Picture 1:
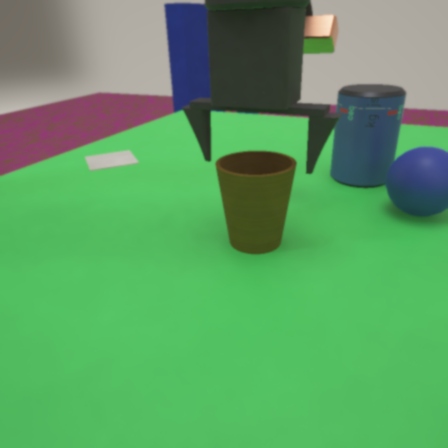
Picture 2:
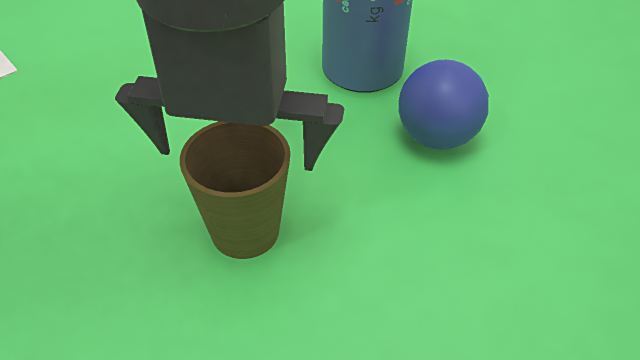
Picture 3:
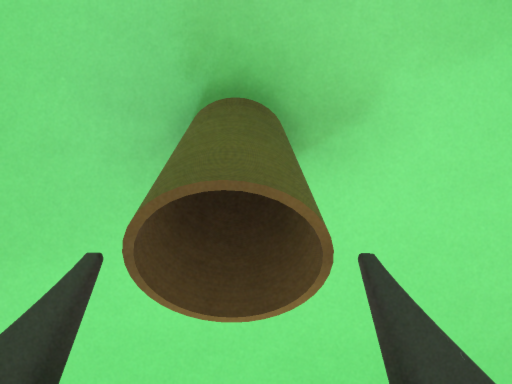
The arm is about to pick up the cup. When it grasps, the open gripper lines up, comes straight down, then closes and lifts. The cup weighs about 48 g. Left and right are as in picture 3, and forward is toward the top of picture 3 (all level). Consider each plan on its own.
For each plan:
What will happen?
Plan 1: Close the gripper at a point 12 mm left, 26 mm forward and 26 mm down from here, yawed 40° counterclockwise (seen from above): It slips out as the fingers close.
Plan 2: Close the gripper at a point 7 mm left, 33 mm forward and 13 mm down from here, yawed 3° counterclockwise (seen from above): A finger catches its edge, and pushes it aside.
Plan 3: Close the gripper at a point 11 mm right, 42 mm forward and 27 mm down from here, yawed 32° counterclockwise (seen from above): A finger hits the cup on the way in.
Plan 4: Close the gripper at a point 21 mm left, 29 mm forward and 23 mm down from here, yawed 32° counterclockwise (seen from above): It slips out as the fingers close.
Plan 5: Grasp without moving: It's held firmly, and lifts cleanly.
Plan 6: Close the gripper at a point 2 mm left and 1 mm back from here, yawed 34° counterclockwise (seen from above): It's held firmly, and lifts cleanly.
